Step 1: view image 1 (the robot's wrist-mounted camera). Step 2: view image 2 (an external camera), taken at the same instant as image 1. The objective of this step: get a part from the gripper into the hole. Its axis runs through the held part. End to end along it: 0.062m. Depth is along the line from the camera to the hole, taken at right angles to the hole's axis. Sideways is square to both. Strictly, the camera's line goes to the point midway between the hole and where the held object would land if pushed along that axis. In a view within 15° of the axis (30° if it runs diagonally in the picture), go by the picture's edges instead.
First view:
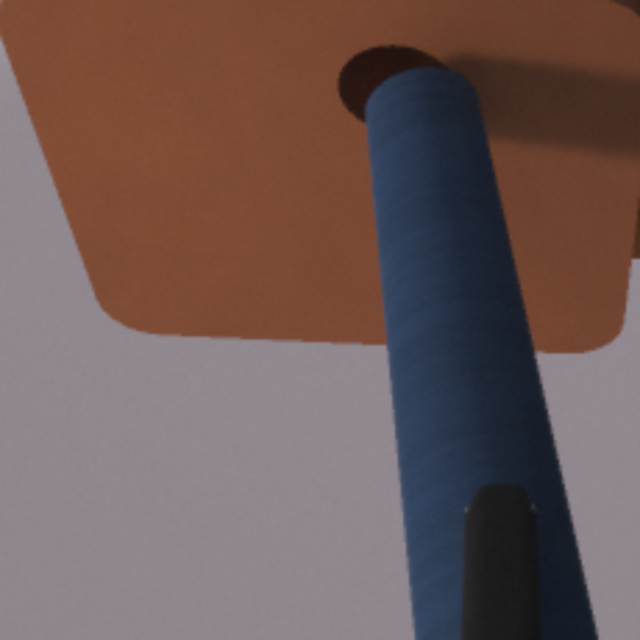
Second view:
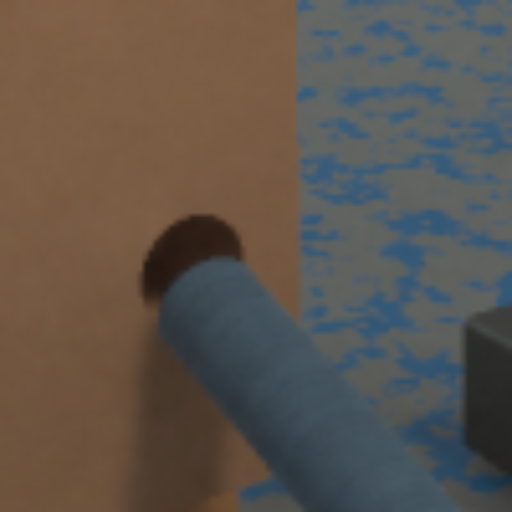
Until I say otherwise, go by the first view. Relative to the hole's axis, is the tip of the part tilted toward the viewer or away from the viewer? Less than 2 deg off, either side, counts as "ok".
ok
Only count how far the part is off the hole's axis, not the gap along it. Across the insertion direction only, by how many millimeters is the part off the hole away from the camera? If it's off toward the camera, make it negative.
-0.7 mm
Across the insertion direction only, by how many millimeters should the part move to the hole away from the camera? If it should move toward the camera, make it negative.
+0.7 mm
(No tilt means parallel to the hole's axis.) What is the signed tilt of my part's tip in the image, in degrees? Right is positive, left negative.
-13.3°
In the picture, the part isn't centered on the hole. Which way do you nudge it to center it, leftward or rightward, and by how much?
Leftward, 2.7 mm
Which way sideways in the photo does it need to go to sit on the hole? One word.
left
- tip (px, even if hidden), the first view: (421, 100)
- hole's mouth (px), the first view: (397, 90)
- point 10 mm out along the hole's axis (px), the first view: (384, 159)
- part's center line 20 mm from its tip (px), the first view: (445, 256)
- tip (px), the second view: (201, 299)
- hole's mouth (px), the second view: (192, 271)
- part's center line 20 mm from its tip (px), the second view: (289, 401)
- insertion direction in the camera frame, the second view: [-0.51, -0.21, 0.83]
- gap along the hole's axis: 1.5 mm
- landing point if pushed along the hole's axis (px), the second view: (194, 294)
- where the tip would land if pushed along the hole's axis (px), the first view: (422, 90)
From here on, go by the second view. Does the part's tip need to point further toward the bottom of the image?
Yes
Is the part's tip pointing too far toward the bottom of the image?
No
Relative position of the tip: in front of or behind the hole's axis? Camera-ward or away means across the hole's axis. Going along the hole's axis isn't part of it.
behind
